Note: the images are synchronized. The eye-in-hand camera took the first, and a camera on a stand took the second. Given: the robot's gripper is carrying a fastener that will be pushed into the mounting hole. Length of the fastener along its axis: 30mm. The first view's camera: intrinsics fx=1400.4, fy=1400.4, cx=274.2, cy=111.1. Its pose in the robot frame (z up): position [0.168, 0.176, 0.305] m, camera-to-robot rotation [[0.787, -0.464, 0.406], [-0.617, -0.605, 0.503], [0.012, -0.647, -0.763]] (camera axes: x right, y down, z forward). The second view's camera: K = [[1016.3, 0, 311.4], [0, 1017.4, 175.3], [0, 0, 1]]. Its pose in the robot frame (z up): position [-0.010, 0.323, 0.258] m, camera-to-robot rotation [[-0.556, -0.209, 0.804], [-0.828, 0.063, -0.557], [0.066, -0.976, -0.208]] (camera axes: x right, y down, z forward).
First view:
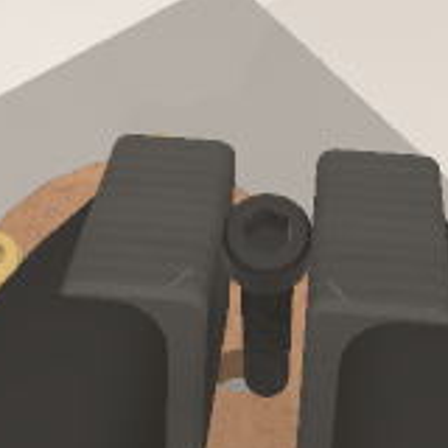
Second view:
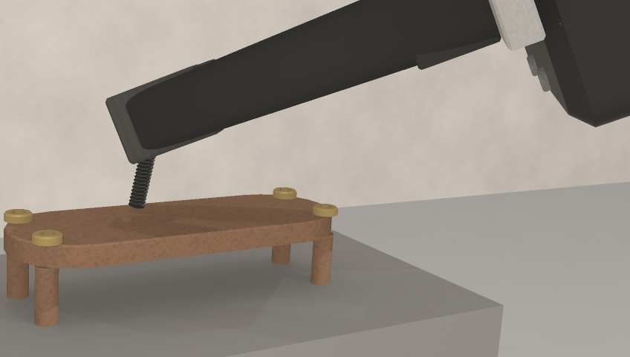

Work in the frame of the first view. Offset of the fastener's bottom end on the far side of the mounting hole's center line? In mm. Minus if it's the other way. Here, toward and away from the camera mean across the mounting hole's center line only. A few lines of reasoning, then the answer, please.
The first view: tip at (266, 376), mounting hole at (239, 370)
The second view: tip at (136, 206), mounting hole at (124, 219)
Let g be the gap along the axis, d the offset away from the first view's camera, and s the offset to the right in the first view
s ≈ 2.4 mm
In the first view it looks -0.5 mm out along the axis: 0.5 g + 0.87 d - 0.02 s = -0.5
In the second view it looks 3.2 mm out along the axis: 0.97 g + 0.06 d + 0.25 s = 3.2
Solving: g = 2.8 mm, d = -2.1 mm
Answer: -2.1
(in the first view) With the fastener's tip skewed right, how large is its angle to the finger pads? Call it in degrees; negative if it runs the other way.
0
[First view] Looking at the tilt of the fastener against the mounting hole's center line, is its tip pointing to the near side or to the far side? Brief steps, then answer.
If it were straight, the fastener would be seen about 30° from end-on
It's seen about 19° from end-on
Its rear end leans 30 - 19 = 11° to the near side, so its tip points to the far side
Answer: far side
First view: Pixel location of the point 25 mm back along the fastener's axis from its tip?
(267, 259)
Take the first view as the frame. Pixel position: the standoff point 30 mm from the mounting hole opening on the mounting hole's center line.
(235, 159)
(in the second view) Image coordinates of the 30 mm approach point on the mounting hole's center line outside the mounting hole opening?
(128, 92)
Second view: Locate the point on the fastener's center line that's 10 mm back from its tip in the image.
(145, 166)
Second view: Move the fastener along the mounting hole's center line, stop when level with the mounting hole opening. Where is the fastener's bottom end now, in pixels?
(135, 217)
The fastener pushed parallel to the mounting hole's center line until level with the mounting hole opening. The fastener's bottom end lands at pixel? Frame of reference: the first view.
(266, 392)
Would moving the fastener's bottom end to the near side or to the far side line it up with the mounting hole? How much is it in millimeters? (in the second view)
near side, 1.8 mm
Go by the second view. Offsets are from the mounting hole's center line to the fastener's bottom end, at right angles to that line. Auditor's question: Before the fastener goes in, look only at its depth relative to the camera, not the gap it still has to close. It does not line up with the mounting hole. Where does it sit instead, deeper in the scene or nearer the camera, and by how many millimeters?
Deeper in the scene, 1.8 mm
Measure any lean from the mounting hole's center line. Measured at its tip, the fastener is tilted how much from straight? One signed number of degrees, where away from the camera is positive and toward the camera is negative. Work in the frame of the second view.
+3°
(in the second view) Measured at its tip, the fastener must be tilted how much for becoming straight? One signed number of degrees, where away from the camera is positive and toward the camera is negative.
-3°
